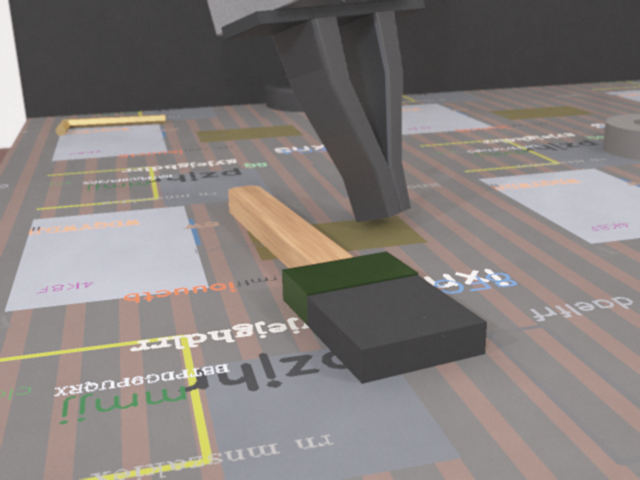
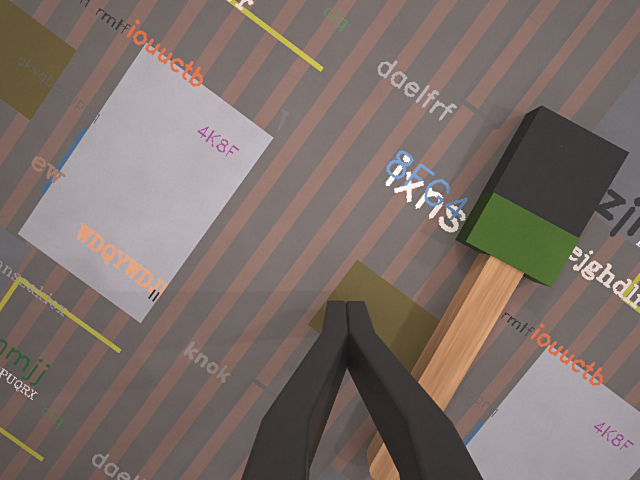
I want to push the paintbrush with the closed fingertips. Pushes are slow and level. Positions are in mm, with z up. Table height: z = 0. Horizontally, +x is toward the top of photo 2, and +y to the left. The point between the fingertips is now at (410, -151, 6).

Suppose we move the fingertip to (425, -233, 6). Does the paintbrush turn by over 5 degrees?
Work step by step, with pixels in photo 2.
The push goes from (345, 319) to (511, 291).
In photo 2, it goes mostly right.
The center of mass is at (495, 273).
The push's line passes below the center of mass.
Pushing right, below the center of mass, turns it counterclockwise.
Answer: Yes.

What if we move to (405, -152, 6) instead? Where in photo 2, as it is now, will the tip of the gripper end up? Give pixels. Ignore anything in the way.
(347, 330)

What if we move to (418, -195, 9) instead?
(436, 306)
